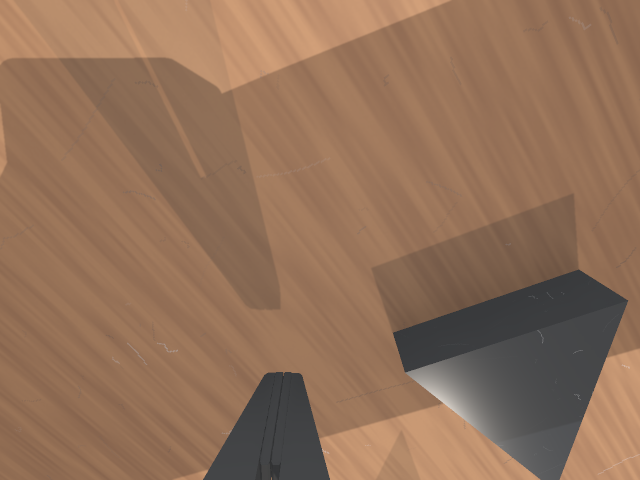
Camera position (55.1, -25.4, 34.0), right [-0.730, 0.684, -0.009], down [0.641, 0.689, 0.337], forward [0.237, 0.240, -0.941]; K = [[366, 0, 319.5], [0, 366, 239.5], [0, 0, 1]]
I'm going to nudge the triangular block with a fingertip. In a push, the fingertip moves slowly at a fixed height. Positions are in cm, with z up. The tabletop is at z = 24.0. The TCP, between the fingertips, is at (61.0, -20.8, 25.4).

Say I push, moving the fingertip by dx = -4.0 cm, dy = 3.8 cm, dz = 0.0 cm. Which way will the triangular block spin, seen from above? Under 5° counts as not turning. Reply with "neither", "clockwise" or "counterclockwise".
clockwise
